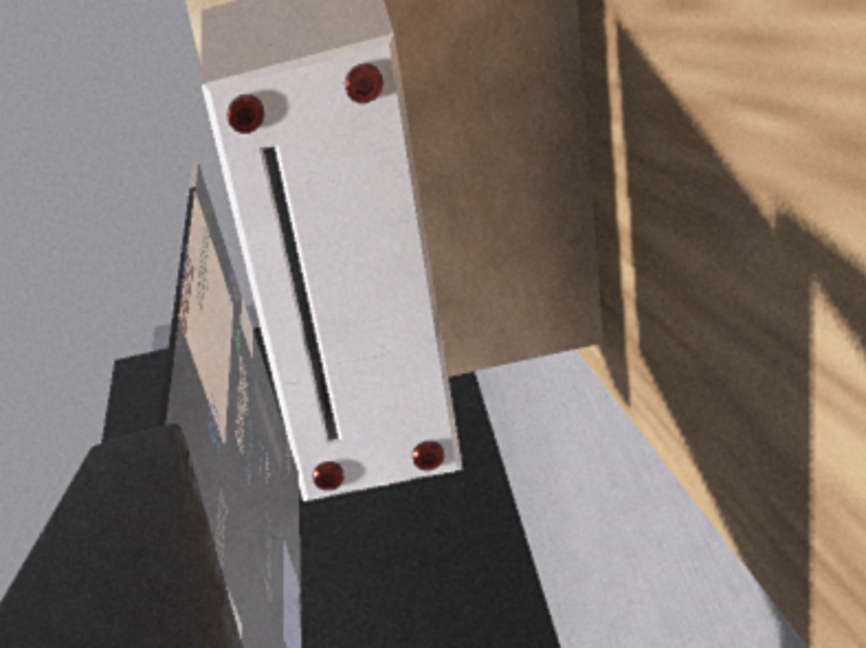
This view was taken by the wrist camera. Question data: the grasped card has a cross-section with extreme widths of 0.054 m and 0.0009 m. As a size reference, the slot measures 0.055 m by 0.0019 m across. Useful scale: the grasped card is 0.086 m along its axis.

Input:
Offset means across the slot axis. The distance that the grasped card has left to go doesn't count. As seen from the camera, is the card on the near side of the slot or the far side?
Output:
near
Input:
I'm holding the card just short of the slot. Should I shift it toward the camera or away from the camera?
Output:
I should shift it away from the camera.
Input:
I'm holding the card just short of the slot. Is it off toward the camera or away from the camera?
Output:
It's off toward the camera.
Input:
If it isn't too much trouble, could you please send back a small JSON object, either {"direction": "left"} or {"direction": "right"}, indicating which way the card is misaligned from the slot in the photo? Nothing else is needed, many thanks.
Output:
{"direction": "left"}
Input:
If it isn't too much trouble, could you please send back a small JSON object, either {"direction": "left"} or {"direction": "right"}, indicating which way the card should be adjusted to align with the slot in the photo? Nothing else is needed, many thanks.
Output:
{"direction": "right"}
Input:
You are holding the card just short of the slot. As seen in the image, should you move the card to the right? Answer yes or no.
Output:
Yes
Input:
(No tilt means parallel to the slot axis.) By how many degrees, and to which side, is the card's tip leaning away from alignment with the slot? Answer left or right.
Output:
3 degrees, right
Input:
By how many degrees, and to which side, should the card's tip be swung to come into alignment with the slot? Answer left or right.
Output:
3 degrees, left
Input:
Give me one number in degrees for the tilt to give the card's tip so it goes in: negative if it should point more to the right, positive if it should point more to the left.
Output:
+3°
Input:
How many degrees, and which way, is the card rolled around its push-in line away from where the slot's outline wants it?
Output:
4° counterclockwise.
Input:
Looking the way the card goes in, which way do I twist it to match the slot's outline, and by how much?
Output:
Clockwise, 4°
